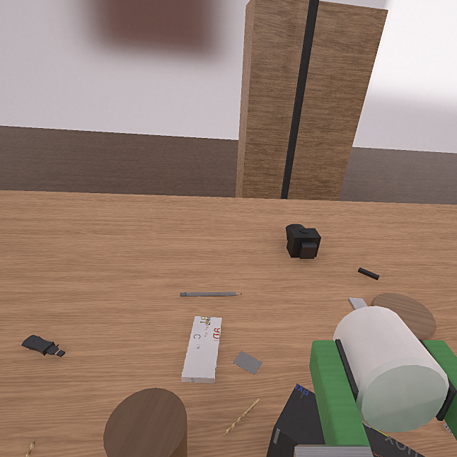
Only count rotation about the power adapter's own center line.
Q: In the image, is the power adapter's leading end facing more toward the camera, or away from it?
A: Away
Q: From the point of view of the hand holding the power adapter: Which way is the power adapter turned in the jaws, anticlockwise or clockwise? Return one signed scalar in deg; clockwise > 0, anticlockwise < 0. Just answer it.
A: 5
